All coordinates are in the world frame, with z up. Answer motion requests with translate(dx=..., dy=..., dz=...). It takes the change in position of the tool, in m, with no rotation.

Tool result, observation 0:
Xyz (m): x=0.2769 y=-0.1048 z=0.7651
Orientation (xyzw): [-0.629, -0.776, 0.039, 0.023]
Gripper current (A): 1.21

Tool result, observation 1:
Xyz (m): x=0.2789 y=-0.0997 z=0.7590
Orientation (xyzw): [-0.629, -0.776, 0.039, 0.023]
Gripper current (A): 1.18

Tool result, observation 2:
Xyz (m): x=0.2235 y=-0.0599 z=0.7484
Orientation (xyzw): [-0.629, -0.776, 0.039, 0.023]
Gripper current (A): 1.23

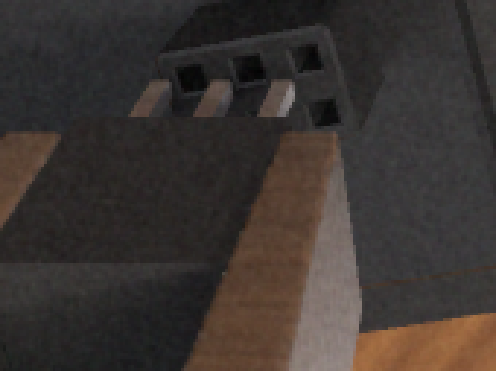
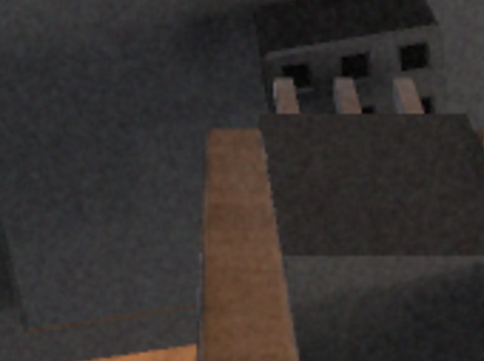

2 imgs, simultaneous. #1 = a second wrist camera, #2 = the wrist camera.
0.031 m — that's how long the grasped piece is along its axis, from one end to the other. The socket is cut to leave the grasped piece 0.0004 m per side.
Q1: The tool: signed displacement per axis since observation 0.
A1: x=-0.0534 y=0.0449 z=-0.0167
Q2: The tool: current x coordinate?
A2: 0.2235 m
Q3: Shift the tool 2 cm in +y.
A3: translate(dx=0.0000, dy=0.0200, dz=0.0000)
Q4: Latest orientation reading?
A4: [-0.629, -0.776, 0.039, 0.023]
